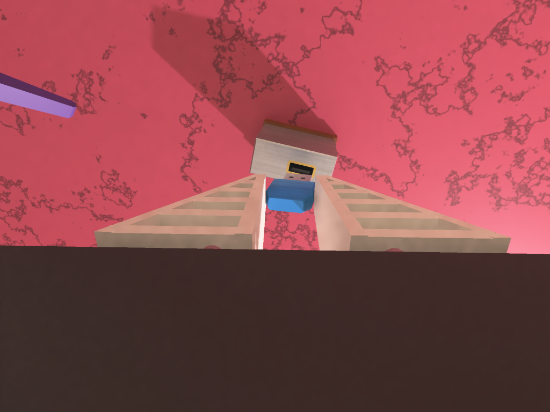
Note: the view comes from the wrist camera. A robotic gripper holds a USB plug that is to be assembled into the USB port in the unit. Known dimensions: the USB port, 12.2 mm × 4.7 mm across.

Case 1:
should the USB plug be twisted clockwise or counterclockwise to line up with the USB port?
clockwise
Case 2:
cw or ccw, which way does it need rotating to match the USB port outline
cw
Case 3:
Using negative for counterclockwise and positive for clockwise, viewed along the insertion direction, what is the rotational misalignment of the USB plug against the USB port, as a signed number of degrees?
-11°
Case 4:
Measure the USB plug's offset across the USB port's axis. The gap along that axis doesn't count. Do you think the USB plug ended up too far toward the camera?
Yes
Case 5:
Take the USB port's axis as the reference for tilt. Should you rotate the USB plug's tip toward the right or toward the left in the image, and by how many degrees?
Toward the left, 6°
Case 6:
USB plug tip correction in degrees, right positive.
-6
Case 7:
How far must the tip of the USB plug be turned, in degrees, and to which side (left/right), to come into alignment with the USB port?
6 degrees, left
